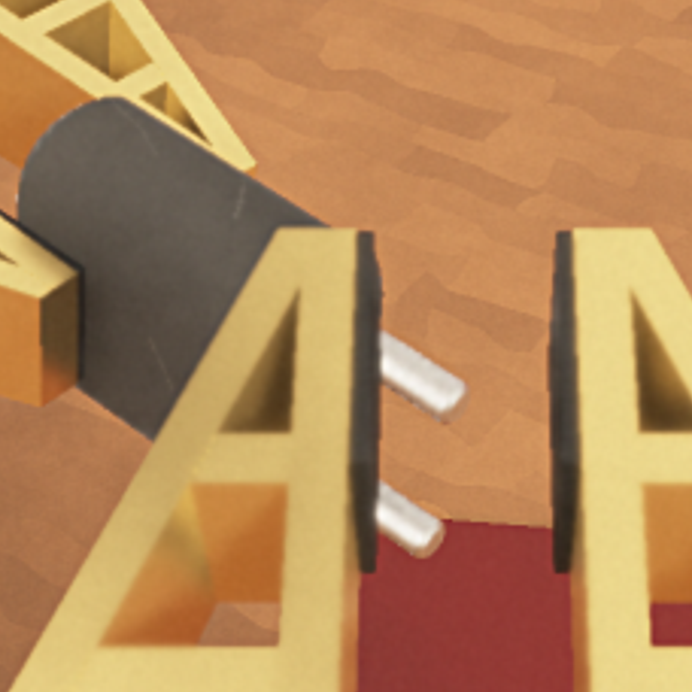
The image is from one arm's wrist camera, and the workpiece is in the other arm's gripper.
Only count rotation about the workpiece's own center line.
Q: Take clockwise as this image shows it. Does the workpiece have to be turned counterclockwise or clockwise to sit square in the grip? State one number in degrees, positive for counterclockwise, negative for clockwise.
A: 0
